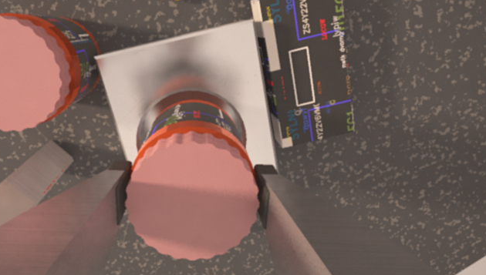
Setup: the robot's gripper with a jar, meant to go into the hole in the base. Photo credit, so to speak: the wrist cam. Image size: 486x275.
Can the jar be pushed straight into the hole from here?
No. Swing the jar's tail end 2 degrees right, pivoting on its leading end. Then slide it straight in.

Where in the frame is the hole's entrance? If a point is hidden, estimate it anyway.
x=191, y=142

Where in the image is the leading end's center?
x=193, y=143

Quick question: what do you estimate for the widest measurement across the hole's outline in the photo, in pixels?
104 px

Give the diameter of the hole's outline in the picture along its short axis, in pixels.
97 px

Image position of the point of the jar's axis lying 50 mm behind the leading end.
x=192, y=181

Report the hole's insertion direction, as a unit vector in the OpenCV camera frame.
[-0.02, -0.29, 0.96]

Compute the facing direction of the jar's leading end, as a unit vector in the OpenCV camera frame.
[0.01, -0.27, 0.96]

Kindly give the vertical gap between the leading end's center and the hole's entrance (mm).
2.8 mm

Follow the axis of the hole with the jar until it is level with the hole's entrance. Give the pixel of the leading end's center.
x=193, y=141
